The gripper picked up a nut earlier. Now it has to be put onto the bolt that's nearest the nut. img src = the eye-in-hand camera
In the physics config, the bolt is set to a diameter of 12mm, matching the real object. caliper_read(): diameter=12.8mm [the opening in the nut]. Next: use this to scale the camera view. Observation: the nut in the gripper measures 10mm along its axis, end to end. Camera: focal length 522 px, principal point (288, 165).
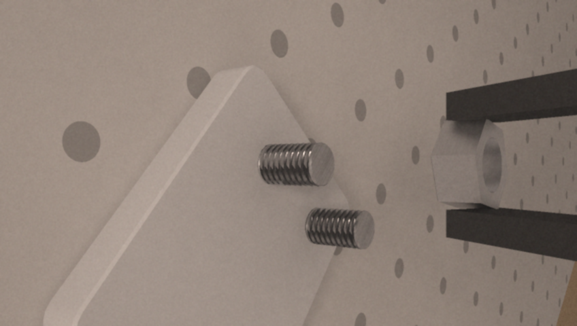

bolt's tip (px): (323, 164)
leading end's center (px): (449, 165)
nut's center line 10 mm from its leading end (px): (491, 165)
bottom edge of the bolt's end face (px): (323, 186)
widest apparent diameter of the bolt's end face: 43 px
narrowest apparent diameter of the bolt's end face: 24 px
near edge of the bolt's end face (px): (310, 164)
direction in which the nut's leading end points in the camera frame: [-0.76, 0.01, 0.65]
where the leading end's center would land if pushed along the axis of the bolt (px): (341, 165)
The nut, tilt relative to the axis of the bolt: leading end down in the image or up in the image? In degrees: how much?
0°
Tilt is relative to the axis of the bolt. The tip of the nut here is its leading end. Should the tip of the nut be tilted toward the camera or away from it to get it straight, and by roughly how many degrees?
Toward the camera, 2°
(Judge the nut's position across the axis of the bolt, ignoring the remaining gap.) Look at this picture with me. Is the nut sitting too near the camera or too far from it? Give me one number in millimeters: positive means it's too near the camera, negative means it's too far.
-9 mm
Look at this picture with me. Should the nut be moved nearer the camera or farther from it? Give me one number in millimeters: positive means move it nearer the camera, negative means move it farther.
+9 mm
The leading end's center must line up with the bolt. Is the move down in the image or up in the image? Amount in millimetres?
0 mm
